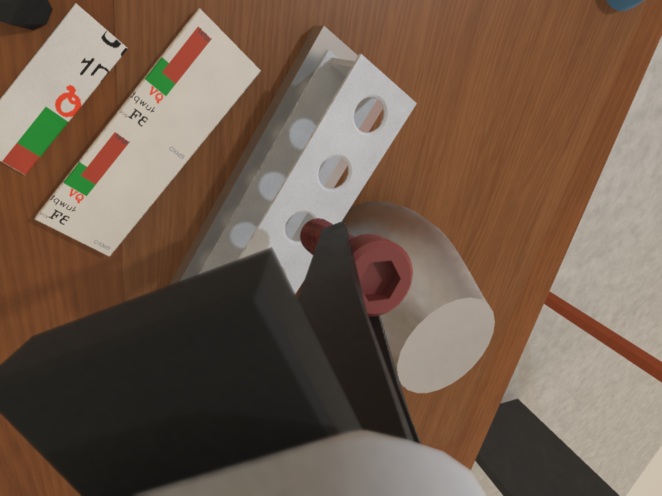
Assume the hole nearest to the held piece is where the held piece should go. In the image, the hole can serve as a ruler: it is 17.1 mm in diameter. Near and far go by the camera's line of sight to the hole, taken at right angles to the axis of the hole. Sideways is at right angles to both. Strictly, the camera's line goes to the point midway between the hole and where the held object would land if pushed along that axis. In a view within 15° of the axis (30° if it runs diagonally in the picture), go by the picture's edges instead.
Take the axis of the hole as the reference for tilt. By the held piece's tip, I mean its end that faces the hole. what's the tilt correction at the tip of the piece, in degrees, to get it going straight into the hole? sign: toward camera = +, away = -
+12°

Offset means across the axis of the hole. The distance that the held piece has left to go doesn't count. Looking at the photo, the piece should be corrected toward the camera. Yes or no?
No

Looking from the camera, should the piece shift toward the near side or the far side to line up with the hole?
Far side

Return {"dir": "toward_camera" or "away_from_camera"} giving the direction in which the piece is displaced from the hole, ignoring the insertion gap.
{"dir": "toward_camera"}
